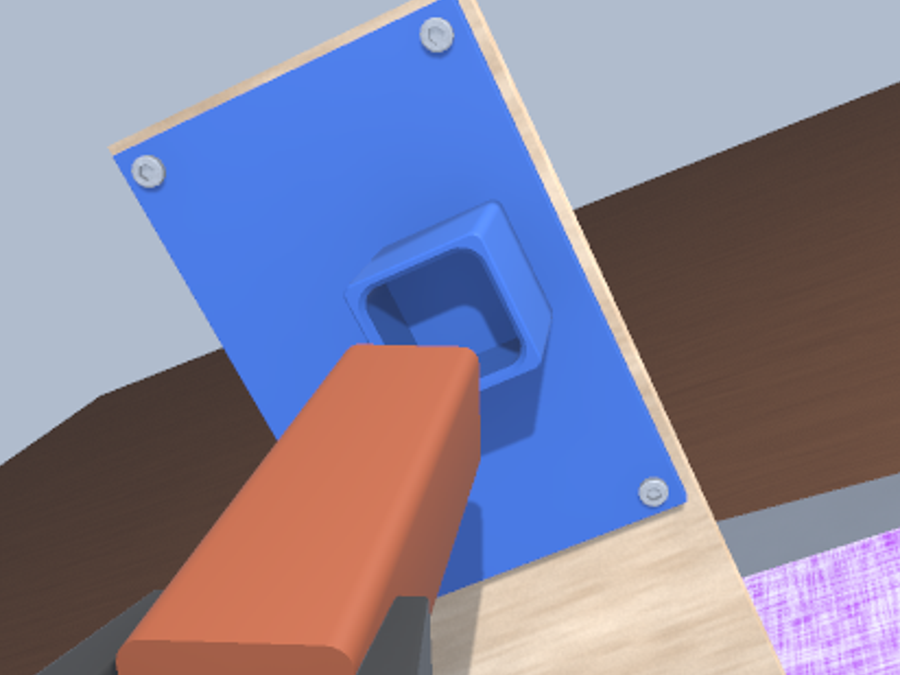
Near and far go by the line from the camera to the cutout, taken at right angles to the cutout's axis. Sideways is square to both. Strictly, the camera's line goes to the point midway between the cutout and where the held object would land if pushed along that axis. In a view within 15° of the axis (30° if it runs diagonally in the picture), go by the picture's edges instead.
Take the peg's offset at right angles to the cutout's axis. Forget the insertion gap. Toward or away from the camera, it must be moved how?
Toward the camera
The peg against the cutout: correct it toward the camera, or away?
toward the camera
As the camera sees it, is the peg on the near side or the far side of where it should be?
the far side
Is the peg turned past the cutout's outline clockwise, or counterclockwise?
clockwise
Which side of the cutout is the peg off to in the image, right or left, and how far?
Right, 1.8 mm
